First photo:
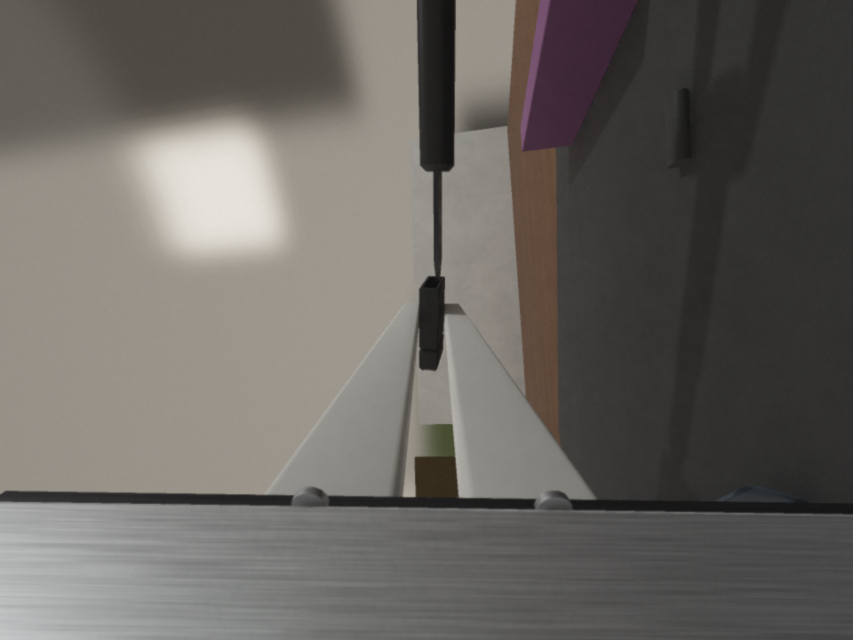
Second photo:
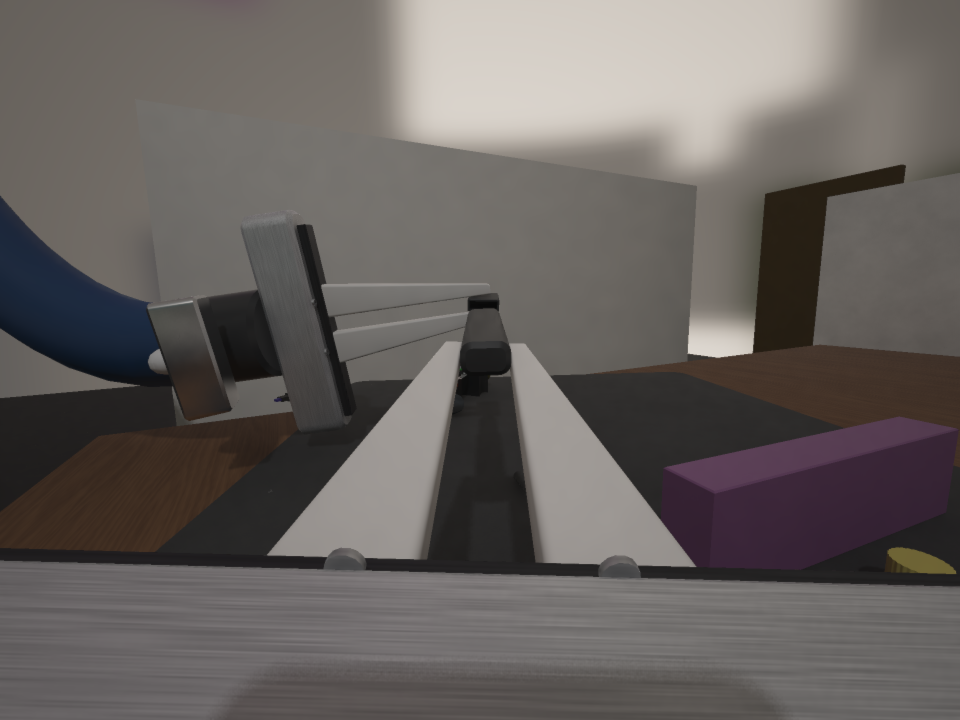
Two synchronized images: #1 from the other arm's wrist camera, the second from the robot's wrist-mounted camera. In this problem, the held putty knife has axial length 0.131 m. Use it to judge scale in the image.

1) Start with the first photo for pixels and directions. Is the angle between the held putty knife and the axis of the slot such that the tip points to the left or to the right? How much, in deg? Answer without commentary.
Right, 1 degree

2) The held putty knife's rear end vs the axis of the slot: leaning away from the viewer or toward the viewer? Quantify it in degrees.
Away, 1 degree

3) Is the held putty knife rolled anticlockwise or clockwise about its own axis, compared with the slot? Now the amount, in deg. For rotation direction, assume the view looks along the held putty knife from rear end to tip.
Anticlockwise, 3 degrees

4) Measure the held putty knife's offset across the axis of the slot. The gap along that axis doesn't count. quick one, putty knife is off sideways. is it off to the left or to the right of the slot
to the right

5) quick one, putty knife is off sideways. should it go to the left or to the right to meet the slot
to the left
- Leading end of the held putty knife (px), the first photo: [438, 278]
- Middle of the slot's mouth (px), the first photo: [432, 281]
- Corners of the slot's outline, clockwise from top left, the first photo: [430, 276], [442, 276], [435, 288], [422, 287]
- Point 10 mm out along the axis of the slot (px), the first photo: [433, 258]
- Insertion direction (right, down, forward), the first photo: [-0.01, 0.94, 0.35]
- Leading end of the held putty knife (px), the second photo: [483, 309]
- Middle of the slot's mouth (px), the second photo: [483, 305]
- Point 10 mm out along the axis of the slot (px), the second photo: [483, 307]
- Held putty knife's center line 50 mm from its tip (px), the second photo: [483, 321]
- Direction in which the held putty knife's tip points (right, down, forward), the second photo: [-0.01, -0.24, 0.97]
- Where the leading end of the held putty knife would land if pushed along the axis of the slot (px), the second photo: [483, 308]
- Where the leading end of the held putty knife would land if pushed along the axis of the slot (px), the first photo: [438, 282]

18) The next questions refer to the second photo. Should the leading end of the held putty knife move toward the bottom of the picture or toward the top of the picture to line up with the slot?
Up

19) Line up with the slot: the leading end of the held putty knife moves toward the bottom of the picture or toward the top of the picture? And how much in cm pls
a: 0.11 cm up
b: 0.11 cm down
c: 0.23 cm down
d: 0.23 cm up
d
